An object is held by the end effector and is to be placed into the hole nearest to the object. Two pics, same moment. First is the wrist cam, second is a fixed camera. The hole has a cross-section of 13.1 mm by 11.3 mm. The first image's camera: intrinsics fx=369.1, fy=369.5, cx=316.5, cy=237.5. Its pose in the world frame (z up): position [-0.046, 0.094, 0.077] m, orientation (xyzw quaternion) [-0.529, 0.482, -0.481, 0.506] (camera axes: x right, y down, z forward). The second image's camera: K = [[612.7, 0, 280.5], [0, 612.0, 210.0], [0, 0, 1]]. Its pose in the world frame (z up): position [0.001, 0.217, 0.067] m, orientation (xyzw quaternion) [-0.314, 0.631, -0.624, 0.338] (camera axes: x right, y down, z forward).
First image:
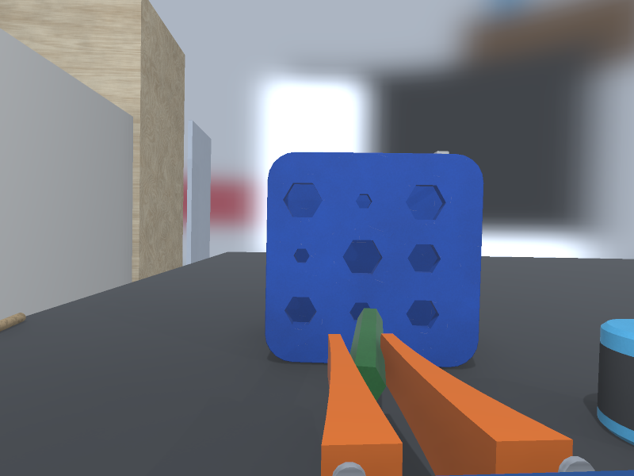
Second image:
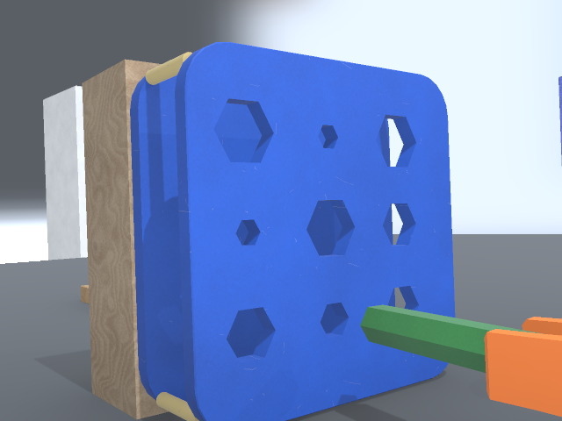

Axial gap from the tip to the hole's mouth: 16 mm
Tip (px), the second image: (375, 322)
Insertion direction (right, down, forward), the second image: [-0.60, 0.03, 0.80]
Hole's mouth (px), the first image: (361, 312)
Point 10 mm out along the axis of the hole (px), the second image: (355, 323)
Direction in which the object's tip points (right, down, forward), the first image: [0.16, -0.03, 0.99]

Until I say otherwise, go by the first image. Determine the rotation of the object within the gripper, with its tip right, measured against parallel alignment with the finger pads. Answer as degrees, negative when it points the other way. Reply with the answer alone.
13.0
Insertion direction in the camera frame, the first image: [0.04, -0.02, 1.00]
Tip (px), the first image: (369, 319)
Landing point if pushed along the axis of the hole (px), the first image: (366, 311)

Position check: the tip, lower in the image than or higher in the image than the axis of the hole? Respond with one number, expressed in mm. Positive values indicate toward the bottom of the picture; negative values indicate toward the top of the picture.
0
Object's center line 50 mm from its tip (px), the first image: (367, 350)
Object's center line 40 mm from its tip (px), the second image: (471, 344)
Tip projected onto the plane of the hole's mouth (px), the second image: (341, 317)
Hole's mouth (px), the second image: (334, 319)
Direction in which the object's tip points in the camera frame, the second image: [-0.50, 0.02, 0.87]

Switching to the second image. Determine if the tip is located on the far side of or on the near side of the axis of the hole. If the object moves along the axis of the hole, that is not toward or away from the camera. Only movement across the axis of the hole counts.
Far side

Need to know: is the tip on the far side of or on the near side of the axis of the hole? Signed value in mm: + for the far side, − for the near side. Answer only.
3
